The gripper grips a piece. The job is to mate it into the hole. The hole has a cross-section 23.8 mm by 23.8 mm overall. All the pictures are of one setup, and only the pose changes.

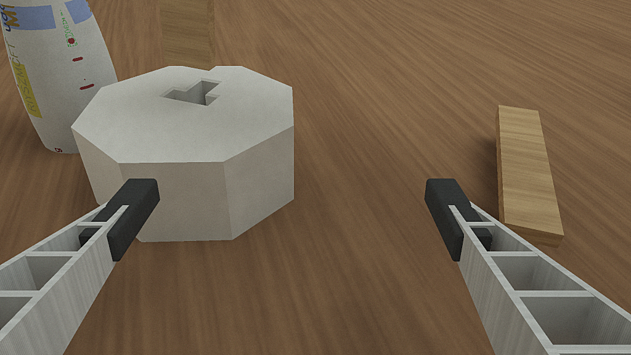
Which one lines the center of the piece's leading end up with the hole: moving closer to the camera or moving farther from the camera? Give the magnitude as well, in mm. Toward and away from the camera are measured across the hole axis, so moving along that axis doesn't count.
2.0 mm farther

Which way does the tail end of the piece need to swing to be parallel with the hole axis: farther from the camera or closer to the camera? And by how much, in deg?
2 degrees closer

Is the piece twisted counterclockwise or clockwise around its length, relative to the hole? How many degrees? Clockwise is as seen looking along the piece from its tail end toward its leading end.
5 degrees counterclockwise
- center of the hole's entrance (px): (197, 89)

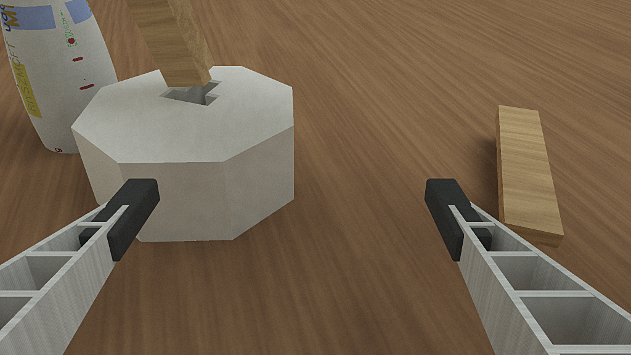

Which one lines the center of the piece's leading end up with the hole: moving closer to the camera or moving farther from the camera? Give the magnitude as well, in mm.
1.6 mm closer

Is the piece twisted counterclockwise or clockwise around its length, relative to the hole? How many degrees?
2 degrees clockwise
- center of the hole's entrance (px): (197, 89)

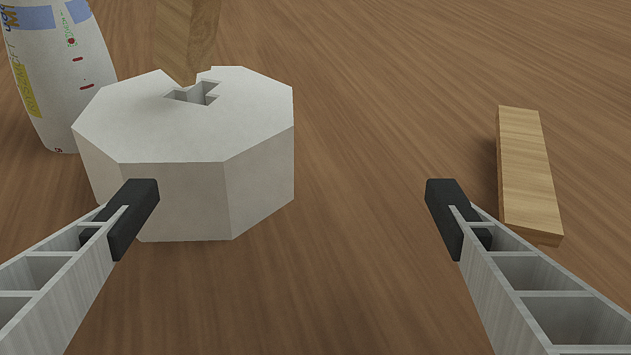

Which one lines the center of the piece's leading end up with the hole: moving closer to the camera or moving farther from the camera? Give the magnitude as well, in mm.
4.9 mm farther

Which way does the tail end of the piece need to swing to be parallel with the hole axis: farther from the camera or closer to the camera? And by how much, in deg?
10 degrees farther

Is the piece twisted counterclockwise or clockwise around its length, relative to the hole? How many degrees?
20 degrees clockwise
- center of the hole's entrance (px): (197, 89)

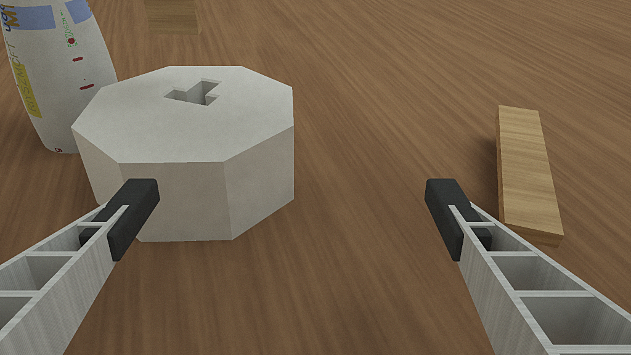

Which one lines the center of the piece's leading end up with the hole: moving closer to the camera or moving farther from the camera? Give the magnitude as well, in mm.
8.1 mm closer

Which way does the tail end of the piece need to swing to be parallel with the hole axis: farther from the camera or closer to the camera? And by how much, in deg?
0 degrees

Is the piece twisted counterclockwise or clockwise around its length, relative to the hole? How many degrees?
18 degrees counterclockwise
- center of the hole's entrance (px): (197, 89)

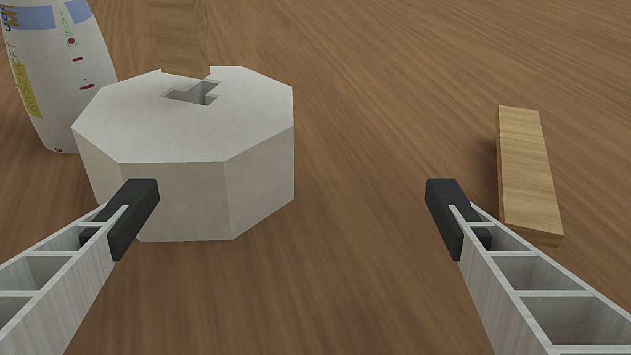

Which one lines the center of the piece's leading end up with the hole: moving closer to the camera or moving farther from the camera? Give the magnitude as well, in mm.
0.0 mm

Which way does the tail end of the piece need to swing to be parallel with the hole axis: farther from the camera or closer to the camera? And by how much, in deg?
0 degrees

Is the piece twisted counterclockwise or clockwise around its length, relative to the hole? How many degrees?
0 degrees
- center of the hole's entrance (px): (197, 89)

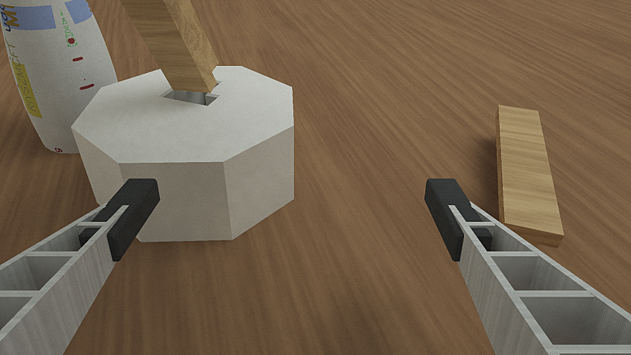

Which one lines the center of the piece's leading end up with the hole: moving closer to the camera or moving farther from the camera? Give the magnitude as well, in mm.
1.1 mm farther

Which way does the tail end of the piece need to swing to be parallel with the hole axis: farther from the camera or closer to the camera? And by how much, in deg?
11 degrees farther

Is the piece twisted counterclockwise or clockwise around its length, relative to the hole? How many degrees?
2 degrees clockwise
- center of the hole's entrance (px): (197, 89)

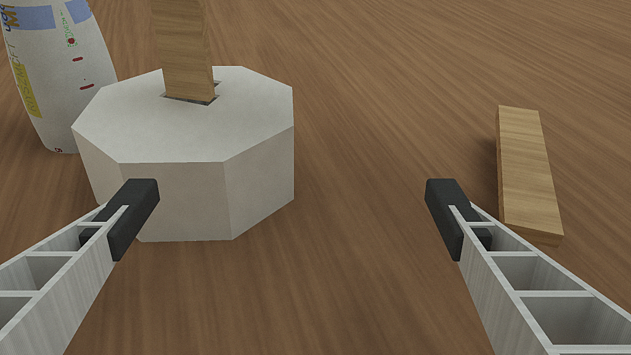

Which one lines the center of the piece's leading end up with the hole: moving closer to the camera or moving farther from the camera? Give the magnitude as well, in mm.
0.3 mm farther

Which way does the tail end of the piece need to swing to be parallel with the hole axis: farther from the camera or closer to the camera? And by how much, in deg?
0 degrees

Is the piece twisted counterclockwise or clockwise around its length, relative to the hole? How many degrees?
7 degrees counterclockwise
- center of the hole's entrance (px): (197, 89)

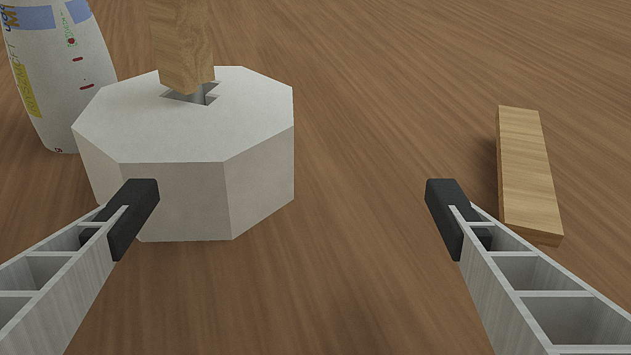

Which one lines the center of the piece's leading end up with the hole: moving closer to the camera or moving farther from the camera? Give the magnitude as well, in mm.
2.0 mm farther

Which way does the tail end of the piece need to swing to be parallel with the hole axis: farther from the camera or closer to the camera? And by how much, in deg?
4 degrees closer

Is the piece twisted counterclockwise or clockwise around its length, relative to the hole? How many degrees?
24 degrees clockwise
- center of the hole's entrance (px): (197, 89)
